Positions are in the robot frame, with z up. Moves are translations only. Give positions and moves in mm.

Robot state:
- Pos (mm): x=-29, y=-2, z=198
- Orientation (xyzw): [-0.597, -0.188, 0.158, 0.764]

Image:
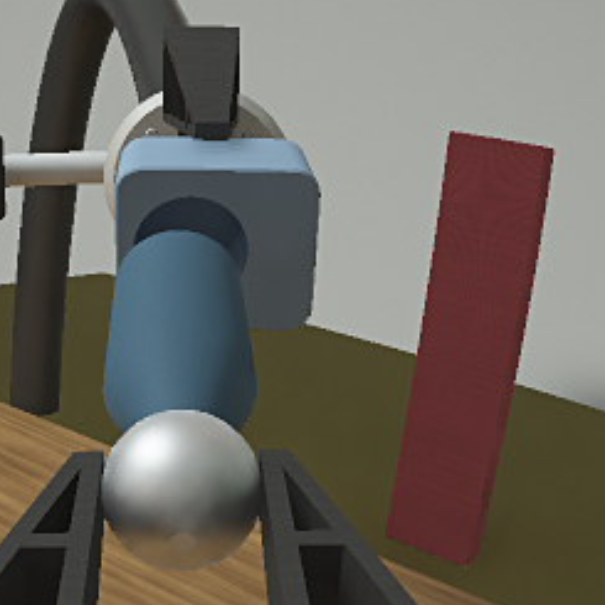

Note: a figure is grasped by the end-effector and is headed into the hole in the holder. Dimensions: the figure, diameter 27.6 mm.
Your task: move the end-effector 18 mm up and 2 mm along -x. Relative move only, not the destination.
x=-2, y=0, z=18
